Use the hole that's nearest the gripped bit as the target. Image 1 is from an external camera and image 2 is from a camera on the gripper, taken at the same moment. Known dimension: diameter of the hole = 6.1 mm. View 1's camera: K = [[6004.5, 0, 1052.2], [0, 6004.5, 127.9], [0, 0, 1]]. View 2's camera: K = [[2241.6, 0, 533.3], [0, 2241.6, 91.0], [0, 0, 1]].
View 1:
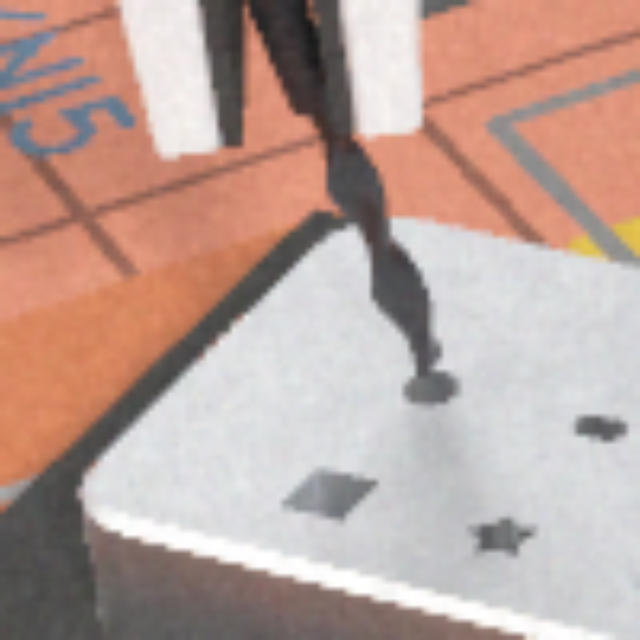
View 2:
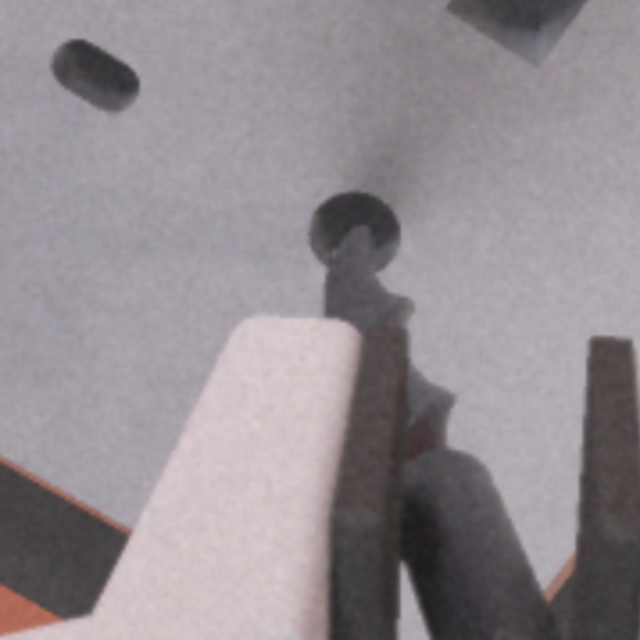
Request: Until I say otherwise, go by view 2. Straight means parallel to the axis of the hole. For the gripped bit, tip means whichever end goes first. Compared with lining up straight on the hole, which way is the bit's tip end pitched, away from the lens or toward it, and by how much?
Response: Away from the lens, 5.8°

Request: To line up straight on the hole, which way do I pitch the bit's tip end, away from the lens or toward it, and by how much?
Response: Toward the lens, 5.8°

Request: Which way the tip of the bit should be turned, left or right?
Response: It should be turned to the right.

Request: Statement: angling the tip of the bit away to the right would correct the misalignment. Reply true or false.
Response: true

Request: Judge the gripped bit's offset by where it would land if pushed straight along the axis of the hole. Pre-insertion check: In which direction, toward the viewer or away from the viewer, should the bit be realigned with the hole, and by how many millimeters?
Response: Toward the viewer, 0.7 mm

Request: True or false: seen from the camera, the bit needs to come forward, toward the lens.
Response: True
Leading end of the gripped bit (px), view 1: [428, 360]
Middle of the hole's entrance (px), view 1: [431, 388]
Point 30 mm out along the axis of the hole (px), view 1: [398, 139]
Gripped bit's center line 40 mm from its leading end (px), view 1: [297, 54]
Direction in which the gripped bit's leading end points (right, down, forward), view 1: [0.26, 0.77, 0.58]
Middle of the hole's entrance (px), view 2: [354, 234]
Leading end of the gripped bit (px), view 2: [350, 263]
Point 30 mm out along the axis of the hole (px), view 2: [308, 456]
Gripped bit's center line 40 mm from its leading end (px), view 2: [461, 551]
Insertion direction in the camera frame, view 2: [0.01, -0.33, 0.94]
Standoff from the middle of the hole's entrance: 2.9 mm
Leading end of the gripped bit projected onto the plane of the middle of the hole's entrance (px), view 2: [354, 245]
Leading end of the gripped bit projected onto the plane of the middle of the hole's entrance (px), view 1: [431, 384]

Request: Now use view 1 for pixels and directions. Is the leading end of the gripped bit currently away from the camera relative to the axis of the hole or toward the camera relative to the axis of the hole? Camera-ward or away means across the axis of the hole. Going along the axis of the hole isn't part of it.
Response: Away
